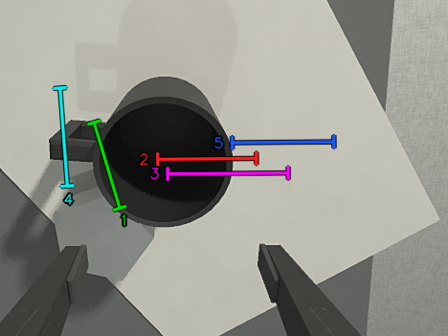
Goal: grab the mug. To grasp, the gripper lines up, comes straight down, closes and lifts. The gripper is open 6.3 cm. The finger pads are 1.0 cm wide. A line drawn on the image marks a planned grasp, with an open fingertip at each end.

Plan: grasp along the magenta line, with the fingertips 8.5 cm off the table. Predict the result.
The fingers miss it, and close on air.
